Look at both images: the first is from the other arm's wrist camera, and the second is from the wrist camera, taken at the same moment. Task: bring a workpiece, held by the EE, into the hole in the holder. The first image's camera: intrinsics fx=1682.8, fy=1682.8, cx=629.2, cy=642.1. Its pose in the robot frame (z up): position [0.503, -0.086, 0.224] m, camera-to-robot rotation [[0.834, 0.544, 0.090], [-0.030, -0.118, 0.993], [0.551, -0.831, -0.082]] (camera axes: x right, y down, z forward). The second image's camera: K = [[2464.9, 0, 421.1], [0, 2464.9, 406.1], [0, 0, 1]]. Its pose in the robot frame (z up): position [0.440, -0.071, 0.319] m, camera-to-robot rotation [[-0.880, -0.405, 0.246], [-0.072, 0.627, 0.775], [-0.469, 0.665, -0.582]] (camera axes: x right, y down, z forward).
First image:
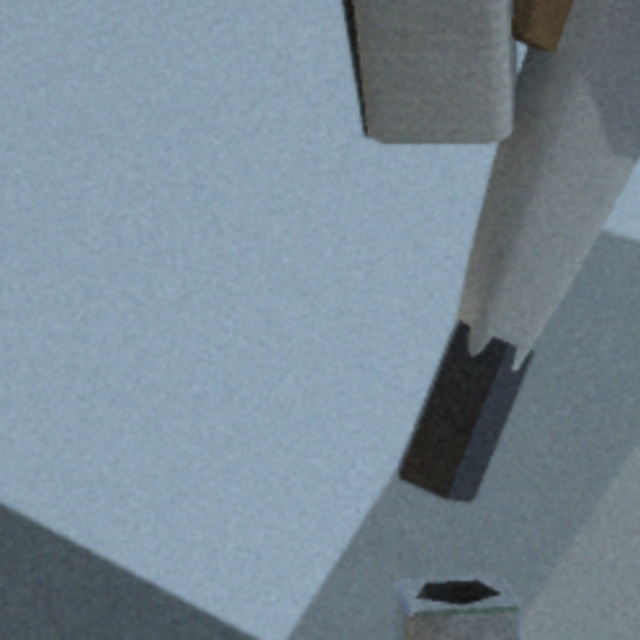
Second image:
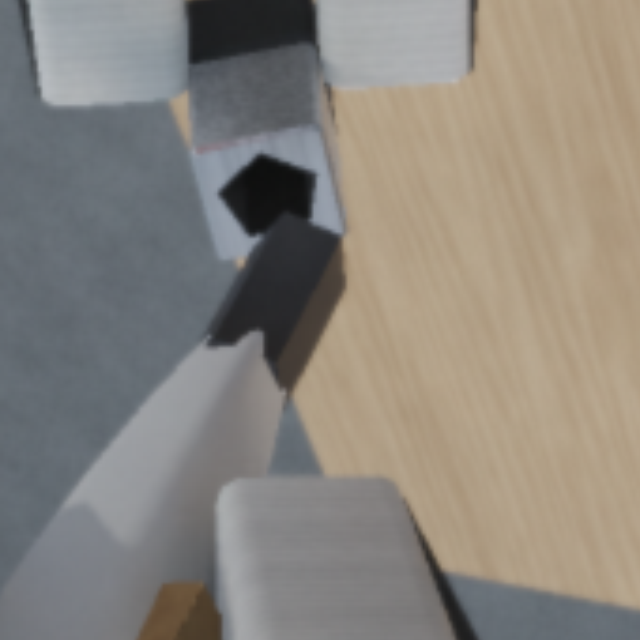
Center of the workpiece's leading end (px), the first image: (431, 487)
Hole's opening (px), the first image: (457, 591)
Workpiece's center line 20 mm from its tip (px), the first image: (520, 265)
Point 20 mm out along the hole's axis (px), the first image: (455, 364)
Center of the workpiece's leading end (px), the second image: (304, 252)
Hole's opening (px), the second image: (270, 196)
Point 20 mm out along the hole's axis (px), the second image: (282, 362)
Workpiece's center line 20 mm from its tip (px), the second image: (204, 441)
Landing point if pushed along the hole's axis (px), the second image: (297, 174)
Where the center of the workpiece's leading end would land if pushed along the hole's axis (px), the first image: (432, 598)
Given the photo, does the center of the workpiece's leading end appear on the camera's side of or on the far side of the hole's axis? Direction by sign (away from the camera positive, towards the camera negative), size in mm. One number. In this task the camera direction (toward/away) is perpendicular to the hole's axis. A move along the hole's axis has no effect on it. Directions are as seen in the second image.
-1.7
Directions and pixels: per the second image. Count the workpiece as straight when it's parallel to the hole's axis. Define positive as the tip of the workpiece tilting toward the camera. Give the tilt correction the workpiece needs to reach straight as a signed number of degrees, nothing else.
-4
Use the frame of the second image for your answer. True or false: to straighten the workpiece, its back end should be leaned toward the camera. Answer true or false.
true
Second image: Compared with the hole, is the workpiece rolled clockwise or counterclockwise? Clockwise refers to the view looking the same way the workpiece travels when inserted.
Counterclockwise
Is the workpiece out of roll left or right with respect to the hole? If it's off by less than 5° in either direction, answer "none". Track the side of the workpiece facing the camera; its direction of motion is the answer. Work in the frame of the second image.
Left
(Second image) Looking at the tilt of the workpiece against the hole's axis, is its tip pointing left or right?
Right
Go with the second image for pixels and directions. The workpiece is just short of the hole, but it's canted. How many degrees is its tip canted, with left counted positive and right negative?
-22°
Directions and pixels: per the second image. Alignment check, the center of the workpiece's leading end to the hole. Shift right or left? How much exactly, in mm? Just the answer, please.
2.1 mm left
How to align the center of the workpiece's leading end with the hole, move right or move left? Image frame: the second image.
Left
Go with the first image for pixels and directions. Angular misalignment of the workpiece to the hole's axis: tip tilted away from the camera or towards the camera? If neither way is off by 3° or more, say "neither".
Towards
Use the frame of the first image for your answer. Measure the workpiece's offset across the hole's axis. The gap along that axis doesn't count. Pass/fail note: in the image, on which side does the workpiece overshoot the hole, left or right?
Left
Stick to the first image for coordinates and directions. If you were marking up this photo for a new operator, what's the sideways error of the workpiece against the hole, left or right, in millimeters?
Left, 2.1 mm
